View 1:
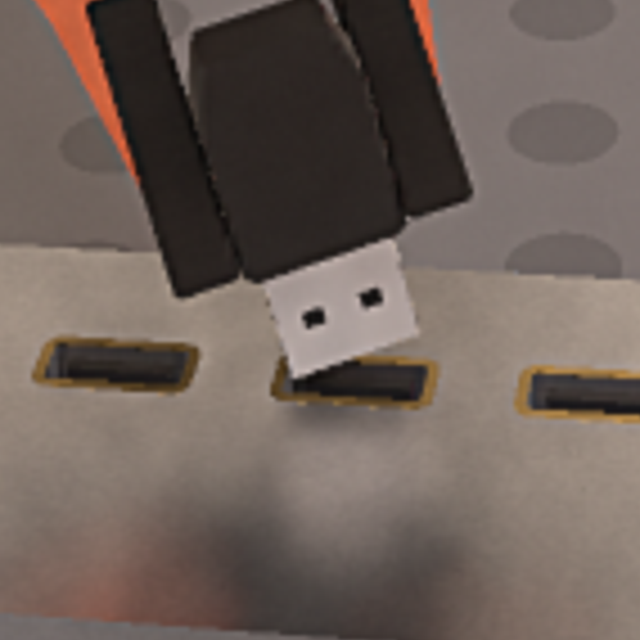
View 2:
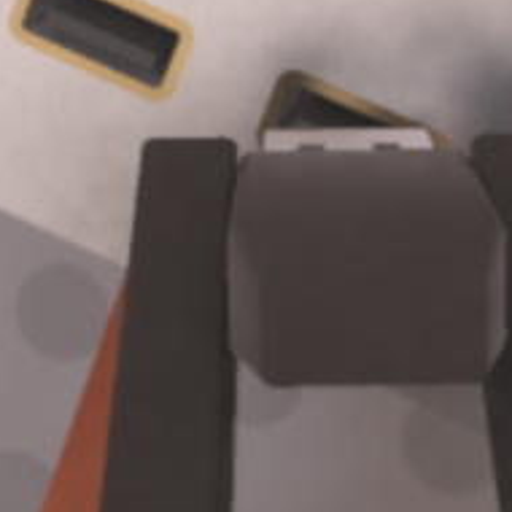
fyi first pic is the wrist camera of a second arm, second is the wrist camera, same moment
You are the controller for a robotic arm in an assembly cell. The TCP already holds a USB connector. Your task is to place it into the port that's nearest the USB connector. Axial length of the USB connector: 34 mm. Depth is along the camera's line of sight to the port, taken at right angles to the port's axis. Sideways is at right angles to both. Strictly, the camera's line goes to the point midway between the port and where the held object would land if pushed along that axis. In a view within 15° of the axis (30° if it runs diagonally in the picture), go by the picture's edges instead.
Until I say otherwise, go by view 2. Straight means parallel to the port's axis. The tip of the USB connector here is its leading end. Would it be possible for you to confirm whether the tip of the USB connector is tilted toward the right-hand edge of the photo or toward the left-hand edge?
It is tilted toward the left-hand edge.
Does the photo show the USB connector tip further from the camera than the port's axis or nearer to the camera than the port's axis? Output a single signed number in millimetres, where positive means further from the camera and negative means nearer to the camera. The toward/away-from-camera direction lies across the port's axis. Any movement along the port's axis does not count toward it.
0
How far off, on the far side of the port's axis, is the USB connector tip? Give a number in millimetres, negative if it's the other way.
0
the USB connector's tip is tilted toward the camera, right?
no
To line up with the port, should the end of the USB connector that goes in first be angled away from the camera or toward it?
toward
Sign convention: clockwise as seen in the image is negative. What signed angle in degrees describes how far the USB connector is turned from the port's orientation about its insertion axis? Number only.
23
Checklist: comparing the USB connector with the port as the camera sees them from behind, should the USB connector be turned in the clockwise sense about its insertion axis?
Yes
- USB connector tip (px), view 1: [352, 342]
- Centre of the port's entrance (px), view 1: [355, 379]
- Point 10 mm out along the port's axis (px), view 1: [348, 284]
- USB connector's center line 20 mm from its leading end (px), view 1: [298, 163]
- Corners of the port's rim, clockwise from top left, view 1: [291, 357], [429, 366], [420, 402], [280, 393]
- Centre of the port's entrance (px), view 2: [353, 142]
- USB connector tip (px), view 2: [346, 158]
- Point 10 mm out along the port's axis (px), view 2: [333, 179]
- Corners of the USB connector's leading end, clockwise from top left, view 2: [265, 130], [426, 127], [426, 187], [265, 190]
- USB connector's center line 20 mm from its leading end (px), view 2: [359, 240]
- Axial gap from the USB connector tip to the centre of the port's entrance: 4 mm
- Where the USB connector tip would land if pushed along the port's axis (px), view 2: [352, 146]
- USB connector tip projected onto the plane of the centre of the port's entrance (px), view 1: [354, 378]
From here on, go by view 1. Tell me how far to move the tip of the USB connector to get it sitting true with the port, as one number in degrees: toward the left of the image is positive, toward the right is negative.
10°
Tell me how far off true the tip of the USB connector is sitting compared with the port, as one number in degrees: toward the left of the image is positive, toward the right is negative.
-10°
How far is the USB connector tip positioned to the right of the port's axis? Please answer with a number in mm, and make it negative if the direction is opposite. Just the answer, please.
0
